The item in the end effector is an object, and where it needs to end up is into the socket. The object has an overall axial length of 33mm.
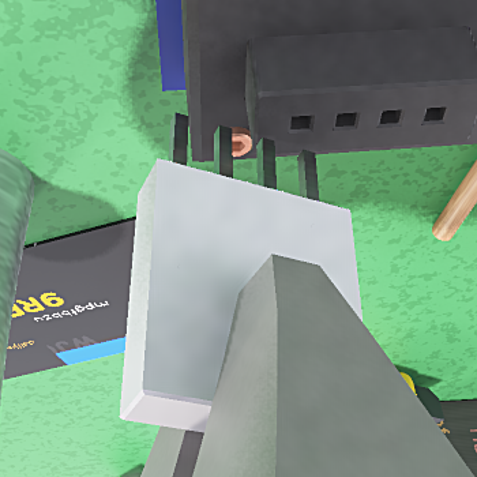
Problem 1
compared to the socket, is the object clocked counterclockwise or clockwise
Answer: clockwise
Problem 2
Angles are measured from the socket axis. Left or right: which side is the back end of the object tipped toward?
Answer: Left
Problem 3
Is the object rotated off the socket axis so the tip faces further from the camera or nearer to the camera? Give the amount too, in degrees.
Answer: Further, 1.9°
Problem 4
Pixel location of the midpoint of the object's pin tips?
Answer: (244, 137)
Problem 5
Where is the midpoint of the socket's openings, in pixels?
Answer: (368, 120)
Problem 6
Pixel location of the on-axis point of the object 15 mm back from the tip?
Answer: (246, 250)
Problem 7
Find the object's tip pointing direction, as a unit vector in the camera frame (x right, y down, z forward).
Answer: [0.00, -0.80, 0.60]
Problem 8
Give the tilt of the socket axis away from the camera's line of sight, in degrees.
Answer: 50.0°
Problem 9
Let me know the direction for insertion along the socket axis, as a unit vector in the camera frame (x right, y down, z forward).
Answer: [-0.10, -0.80, 0.59]
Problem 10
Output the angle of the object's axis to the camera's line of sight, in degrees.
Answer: 48.3°
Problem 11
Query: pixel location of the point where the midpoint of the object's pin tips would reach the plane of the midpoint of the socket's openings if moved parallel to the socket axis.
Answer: (243, 130)
